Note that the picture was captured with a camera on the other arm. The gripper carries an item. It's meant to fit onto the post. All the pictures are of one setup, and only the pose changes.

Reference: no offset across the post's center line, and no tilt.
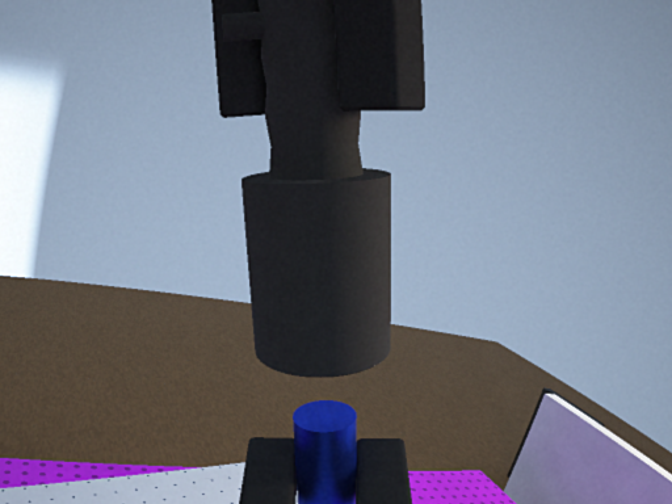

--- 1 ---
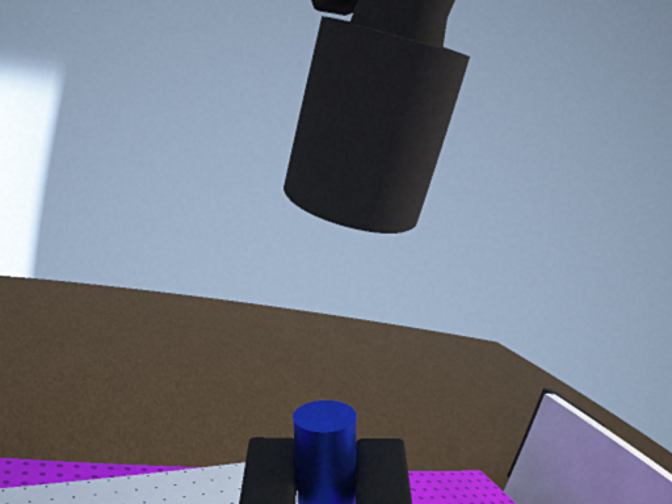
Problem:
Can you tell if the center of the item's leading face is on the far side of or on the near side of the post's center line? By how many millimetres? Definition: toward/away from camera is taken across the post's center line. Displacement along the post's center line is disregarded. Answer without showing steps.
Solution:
5 mm to the far side
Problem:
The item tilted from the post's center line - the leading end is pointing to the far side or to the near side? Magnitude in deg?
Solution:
11° to the far side

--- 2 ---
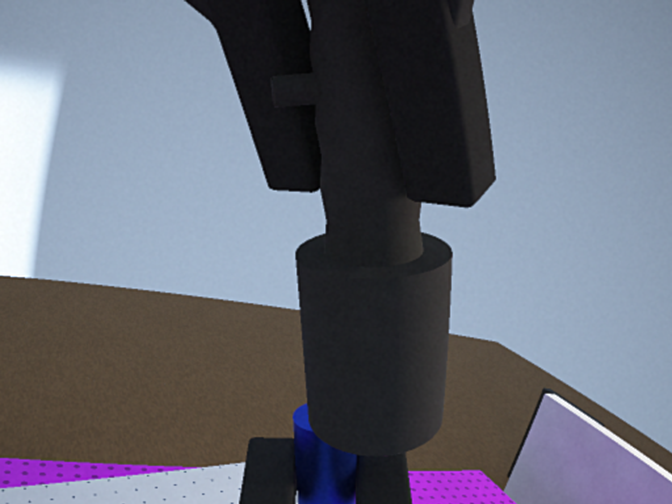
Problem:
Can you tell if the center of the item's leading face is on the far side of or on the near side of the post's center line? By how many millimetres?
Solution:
4 mm to the near side
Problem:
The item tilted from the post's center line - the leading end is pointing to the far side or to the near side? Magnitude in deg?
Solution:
5° to the far side

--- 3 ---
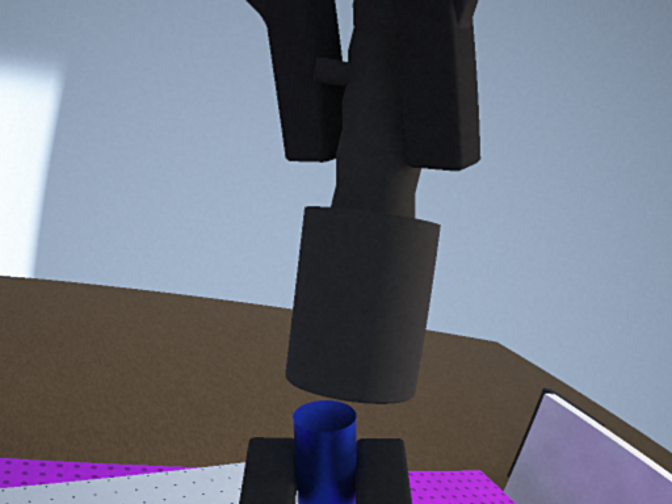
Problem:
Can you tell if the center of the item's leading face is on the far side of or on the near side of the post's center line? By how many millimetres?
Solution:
0 mm
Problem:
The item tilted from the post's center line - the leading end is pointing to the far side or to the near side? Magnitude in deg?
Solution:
13° to the near side

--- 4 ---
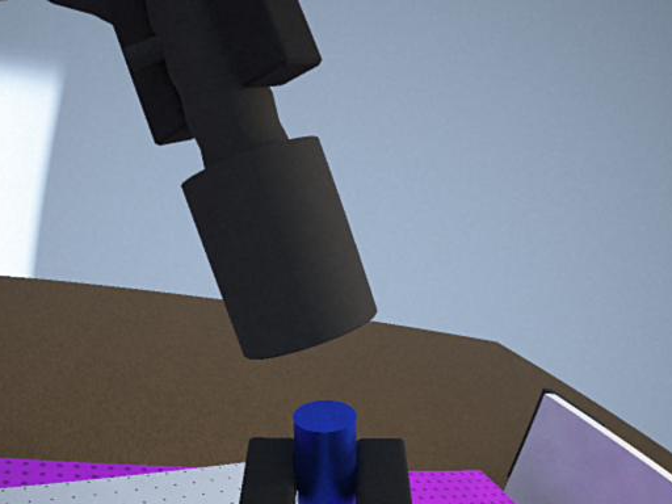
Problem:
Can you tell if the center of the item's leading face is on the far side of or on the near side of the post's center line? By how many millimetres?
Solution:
2 mm to the near side
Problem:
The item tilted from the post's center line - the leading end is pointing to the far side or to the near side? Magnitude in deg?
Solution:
11° to the near side

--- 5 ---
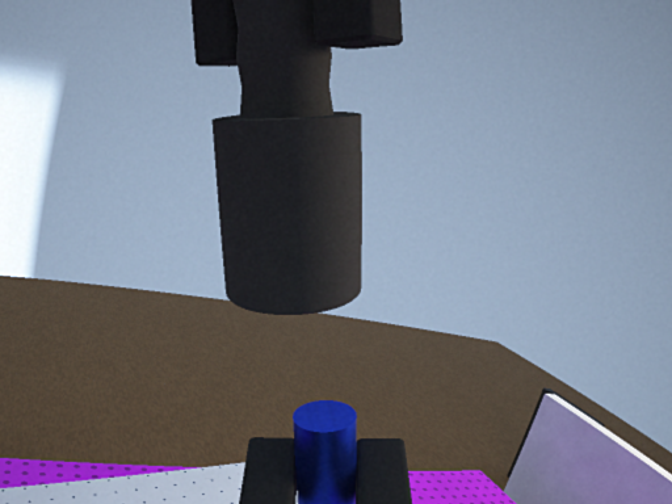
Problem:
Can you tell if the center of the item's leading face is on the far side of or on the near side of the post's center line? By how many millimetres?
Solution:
3 mm to the far side
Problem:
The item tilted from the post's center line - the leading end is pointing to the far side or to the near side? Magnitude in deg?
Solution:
3° to the far side

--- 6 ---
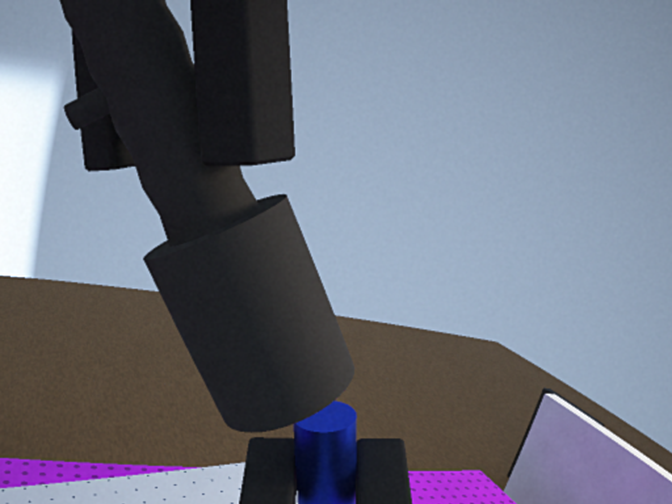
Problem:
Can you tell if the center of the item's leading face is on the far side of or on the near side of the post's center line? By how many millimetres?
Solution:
6 mm to the near side
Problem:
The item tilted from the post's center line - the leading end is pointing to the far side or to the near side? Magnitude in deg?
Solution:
1° to the near side

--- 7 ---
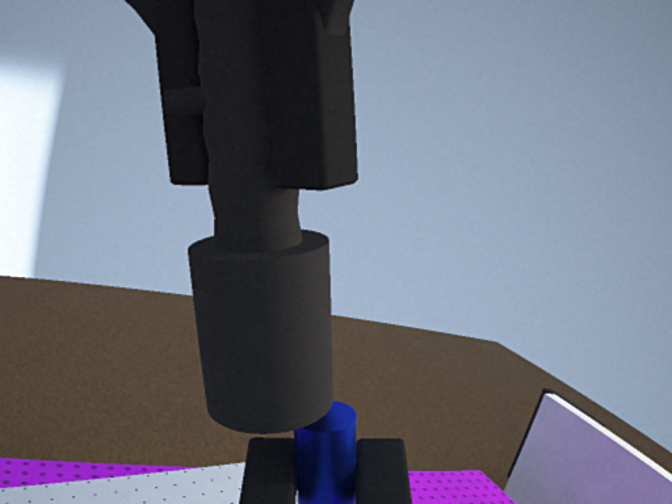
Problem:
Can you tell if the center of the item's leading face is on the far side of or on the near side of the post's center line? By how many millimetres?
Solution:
2 mm to the far side
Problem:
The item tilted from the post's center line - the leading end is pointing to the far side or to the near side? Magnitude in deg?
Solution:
0°
